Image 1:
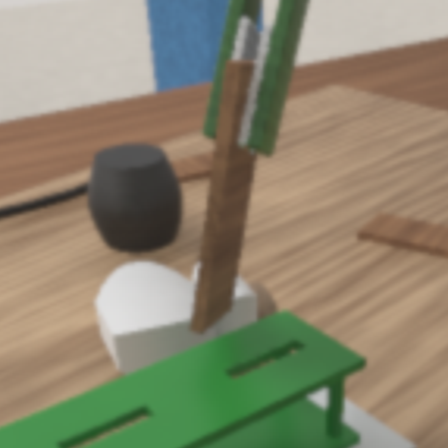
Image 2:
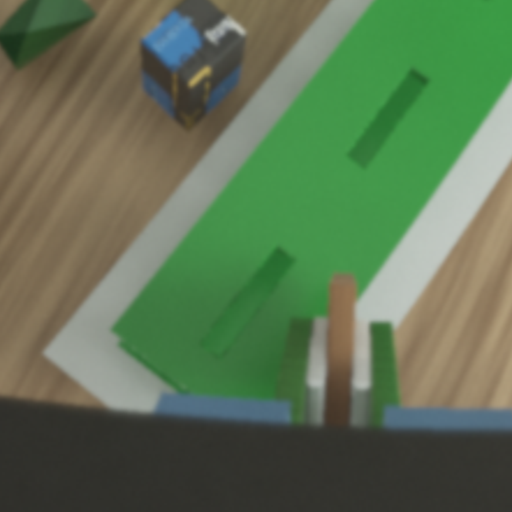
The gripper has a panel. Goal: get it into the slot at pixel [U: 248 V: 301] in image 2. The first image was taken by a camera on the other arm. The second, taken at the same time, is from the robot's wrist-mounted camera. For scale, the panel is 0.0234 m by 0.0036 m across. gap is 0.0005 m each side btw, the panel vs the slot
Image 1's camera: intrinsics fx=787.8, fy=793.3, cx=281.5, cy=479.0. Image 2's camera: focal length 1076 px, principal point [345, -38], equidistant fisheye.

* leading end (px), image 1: [211, 320]
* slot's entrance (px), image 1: [265, 358]
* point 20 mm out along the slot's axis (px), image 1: [263, 290]
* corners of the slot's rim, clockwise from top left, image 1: [223, 370], [294, 339], [304, 346], [233, 378]
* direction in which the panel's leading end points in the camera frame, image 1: [-0.19, 0.83, 0.52]
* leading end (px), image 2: [340, 334]
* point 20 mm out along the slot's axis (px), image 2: [255, 283]
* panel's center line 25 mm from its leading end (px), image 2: [340, 346]
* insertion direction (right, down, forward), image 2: [-0.15, 0.45, 0.88]
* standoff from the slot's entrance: 5.3 mm
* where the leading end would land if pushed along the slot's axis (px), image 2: [336, 337]
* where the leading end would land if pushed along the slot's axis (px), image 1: [213, 337]

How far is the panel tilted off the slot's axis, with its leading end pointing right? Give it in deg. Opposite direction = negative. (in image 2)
8

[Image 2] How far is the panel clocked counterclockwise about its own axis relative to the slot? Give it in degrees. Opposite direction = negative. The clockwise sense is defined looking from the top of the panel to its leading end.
34

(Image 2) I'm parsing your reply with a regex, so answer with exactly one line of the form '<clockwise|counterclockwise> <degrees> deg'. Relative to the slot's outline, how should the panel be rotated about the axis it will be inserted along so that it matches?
clockwise 34 deg

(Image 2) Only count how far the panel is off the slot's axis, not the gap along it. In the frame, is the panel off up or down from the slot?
down

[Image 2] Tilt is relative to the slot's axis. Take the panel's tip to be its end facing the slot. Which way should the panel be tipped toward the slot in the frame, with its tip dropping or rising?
dropping

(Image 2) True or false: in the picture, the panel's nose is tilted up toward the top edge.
True

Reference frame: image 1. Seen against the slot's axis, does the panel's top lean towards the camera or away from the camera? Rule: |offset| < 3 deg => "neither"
away

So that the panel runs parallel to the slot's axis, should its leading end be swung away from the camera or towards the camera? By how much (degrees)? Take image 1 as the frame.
8 deg away

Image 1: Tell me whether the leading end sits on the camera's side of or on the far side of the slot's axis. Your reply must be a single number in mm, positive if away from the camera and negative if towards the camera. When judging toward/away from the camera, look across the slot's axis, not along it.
12.1

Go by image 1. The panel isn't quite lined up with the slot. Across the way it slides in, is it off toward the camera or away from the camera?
away

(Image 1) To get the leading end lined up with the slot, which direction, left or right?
right

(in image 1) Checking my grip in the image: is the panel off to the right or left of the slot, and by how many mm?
Left, 14.0 mm
